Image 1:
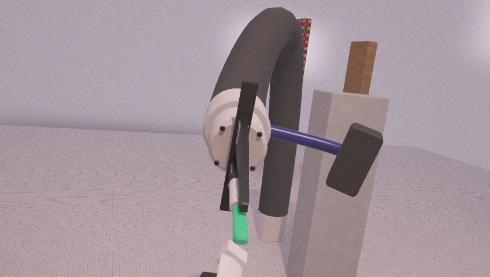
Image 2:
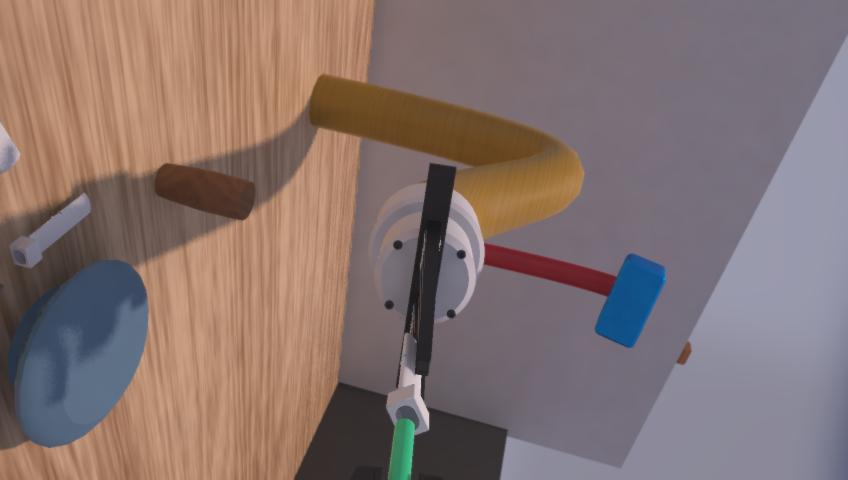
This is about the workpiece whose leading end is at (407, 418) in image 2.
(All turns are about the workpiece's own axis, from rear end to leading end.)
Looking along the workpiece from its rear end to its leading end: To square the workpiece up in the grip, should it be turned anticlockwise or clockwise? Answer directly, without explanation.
Anticlockwise

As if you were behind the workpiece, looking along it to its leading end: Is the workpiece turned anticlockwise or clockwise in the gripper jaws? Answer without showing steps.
Clockwise

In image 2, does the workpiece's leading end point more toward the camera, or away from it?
Toward
